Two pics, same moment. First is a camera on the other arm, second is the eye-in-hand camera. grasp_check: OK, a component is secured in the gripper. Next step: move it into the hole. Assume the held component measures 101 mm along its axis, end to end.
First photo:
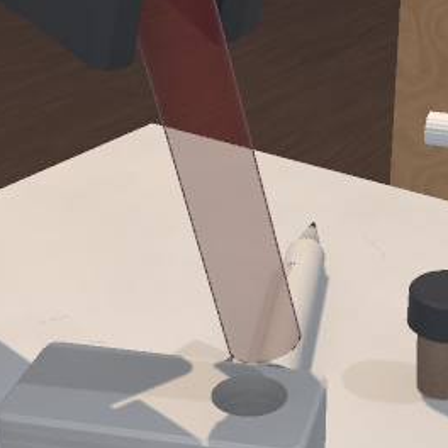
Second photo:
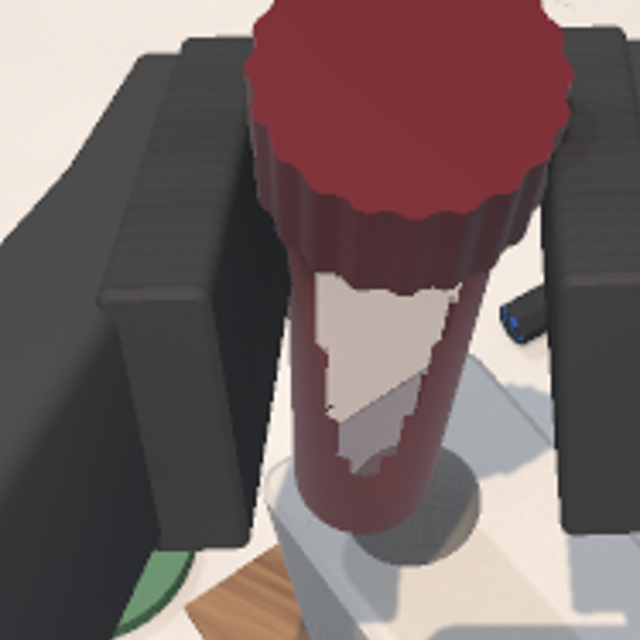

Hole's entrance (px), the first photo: [249, 395]
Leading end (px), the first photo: [266, 346]
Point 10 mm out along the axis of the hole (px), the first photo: [248, 358]
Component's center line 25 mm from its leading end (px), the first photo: [238, 247]
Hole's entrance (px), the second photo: [412, 502]
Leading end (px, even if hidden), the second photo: [363, 467]
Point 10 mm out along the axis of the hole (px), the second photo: [407, 467]
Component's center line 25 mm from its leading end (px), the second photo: [370, 409]
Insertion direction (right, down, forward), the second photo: [-0.01, 0.60, 0.80]
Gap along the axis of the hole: 10.8 mm
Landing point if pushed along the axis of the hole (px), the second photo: [371, 506]
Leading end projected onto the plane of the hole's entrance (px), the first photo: [266, 386]
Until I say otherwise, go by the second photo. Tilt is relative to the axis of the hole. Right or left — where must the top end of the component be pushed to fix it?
It must be pushed to the left.
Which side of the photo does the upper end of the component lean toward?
The right.
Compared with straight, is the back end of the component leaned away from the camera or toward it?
Toward the camera
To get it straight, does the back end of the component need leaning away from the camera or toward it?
Away from the camera
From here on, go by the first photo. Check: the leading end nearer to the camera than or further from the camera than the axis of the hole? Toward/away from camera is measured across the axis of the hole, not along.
Further
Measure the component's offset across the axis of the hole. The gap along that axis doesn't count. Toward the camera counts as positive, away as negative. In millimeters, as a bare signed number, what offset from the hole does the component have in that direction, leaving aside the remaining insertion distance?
-3.7
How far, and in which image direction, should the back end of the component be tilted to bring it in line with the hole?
14° to the right
